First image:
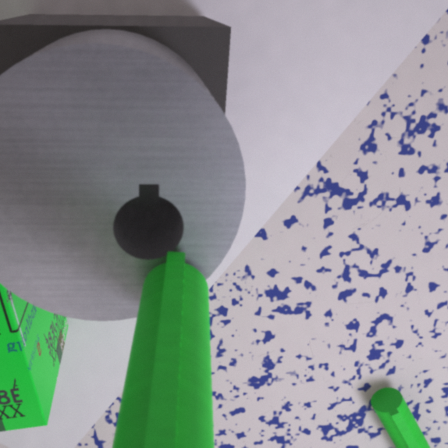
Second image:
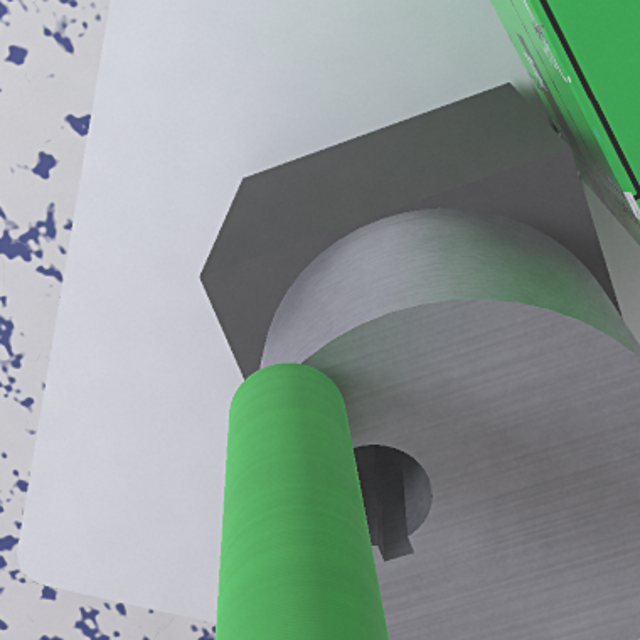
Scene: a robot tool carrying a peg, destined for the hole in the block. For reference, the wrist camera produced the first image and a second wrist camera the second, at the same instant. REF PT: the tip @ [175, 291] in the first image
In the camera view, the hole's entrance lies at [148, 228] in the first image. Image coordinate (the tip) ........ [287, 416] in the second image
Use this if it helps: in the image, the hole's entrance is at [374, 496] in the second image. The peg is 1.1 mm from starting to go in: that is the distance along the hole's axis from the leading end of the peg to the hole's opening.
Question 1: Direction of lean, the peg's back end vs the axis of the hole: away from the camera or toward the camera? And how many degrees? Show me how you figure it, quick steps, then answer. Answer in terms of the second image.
If it were straight, the peg would be seen about 29° from end-on
It's seen about 27° from end-on
Its back end leans 29 - 27 = 2° toward the camera, so its tip points away from the camera
Answer: 2° toward
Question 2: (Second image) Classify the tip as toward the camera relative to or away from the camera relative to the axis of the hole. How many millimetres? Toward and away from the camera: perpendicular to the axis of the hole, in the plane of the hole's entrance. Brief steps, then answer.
The second image: tip at [287, 416], hole at [374, 496]
The first image: tip at [175, 291], hole at [148, 228]
Let g be the gap along the axis, d the offset away from the second image's camera, and s the offset to the right in the second image
s ≈ -14.3 mm
In the second image it looks -12.2 mm out along the axis: 0.54 g + 0.84 d + 0.07 s = -12.2
In the first image it looks 17.7 mm out along the axis: 0.41 g - 0.82 d - 0.39 s = 17.7
Solving: g = 1.3 mm, d = -14.1 mm
Answer: 14.1 mm toward
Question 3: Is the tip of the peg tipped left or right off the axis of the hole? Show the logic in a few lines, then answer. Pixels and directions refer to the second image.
Tip at [287, 416]
30 mm back along its center line: [294, 526]
If it were straight, that would be at [271, 531]
The difference has a component of 22.9 px right
At about 7.91 px/mm, that's 22.9 / 7.91 = 2.9 mm
Its back end leans asin(2.9 / 30) = 6° that way, so its tip points left
Answer: Left
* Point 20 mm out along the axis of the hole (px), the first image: [149, 263]
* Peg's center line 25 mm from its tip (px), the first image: [171, 344]
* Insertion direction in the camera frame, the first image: [-0.01, -0.40, 0.92]
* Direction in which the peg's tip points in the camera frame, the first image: [0.09, -0.39, 0.92]
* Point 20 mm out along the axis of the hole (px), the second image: [376, 575]
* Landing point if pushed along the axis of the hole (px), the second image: [287, 413]
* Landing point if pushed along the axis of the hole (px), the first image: [175, 289]
